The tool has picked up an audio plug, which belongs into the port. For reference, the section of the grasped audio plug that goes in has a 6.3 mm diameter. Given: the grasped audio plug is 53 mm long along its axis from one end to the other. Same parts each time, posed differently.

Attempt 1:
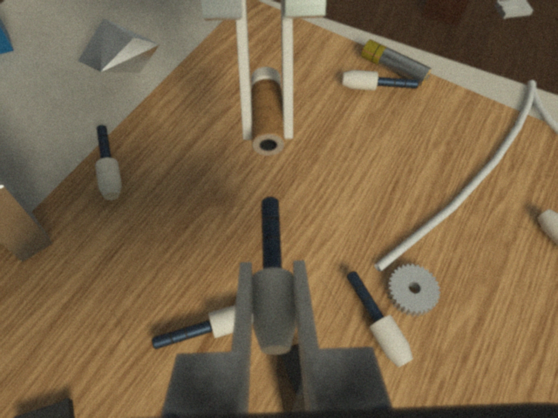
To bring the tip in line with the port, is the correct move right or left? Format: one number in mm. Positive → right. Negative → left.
0.1
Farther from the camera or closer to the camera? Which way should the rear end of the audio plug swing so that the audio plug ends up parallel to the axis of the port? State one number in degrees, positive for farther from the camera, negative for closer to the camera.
0.0
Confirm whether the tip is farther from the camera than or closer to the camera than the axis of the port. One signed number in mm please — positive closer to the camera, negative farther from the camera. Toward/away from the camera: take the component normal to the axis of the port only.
1.7
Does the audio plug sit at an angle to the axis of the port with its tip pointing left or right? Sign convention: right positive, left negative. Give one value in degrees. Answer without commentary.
0.0
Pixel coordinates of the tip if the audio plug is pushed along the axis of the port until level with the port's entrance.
(267, 142)

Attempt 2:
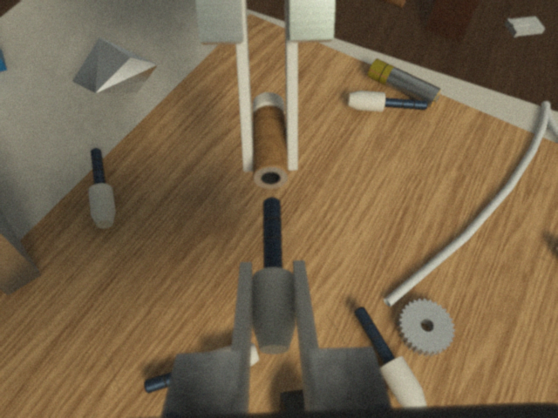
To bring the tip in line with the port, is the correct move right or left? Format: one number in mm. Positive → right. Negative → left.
-0.1
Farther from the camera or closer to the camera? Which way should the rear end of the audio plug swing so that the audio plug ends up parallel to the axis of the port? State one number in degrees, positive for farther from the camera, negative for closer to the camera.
-0.6
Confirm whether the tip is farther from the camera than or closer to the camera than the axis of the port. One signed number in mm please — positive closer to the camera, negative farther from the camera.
-3.7
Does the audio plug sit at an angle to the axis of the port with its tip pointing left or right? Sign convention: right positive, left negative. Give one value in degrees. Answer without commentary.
0.7
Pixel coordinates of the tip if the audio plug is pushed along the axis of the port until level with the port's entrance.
(271, 184)

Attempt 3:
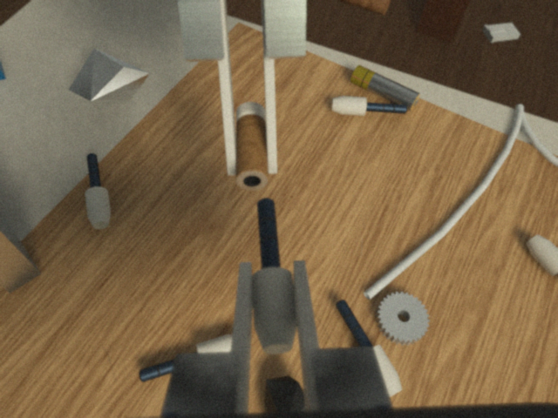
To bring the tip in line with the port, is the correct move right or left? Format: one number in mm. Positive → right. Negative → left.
-4.8
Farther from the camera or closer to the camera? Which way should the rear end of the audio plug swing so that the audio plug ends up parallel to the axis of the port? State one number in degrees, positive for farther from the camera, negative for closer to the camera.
0.1
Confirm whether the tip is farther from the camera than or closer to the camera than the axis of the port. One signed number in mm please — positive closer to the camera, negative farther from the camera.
9.1
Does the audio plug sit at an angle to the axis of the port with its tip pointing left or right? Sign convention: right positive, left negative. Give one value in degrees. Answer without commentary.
-2.0
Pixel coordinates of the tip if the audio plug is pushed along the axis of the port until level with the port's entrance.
(264, 165)

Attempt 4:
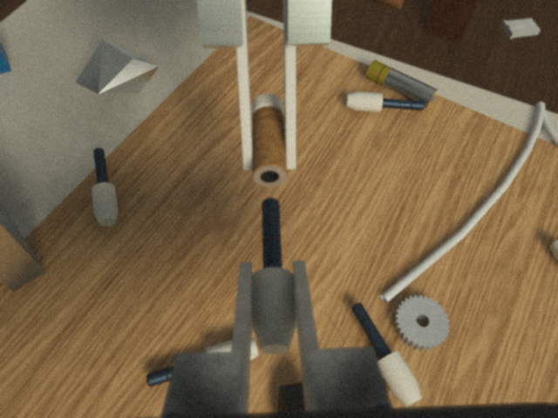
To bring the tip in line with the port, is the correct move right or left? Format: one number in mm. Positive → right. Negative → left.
0.0
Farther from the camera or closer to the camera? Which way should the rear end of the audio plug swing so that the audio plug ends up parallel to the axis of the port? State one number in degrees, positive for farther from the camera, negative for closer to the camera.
0.0
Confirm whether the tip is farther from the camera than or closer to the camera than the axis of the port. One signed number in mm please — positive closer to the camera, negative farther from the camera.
0.0
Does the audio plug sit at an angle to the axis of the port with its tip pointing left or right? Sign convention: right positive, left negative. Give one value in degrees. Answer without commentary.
0.0
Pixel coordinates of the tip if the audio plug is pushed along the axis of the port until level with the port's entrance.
(269, 176)

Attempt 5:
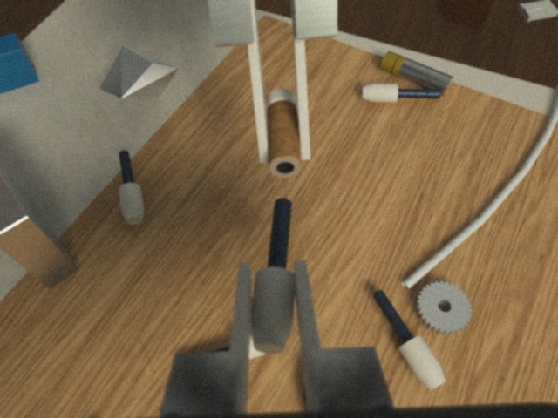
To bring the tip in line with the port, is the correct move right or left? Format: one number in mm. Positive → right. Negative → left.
1.3
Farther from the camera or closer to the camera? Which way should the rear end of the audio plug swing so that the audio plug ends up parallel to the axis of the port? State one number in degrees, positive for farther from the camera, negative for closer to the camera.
0.3
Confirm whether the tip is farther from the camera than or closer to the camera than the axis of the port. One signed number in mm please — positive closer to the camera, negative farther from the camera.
3.1
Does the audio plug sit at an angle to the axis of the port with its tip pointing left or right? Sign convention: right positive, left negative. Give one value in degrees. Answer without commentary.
6.9
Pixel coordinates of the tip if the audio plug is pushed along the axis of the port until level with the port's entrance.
(281, 162)
